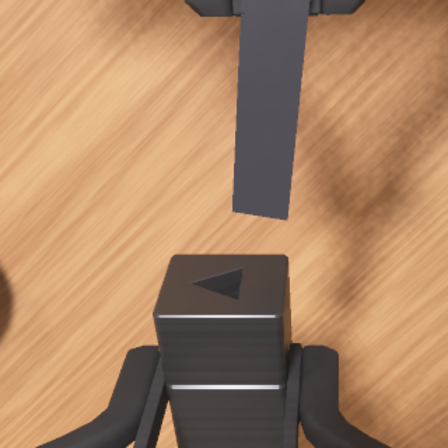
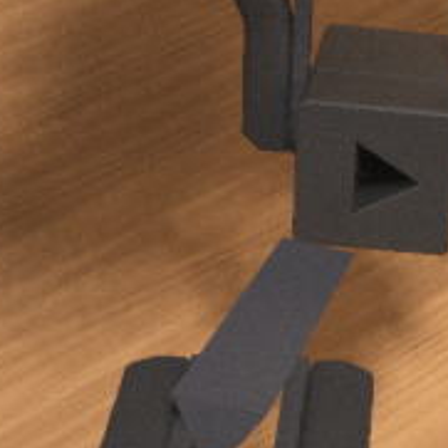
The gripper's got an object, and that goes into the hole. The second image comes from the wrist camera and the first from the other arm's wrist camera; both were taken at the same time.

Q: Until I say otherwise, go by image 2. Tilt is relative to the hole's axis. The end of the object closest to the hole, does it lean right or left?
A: It leans right.
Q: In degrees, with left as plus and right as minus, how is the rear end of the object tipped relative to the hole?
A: +8°
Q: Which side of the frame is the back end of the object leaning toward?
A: Left
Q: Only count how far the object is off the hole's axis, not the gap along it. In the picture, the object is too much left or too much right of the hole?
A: Too much left
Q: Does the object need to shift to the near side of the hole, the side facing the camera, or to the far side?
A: near
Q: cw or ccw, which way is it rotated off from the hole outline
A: ccw
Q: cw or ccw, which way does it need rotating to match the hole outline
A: cw
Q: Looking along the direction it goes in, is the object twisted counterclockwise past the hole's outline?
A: Yes.
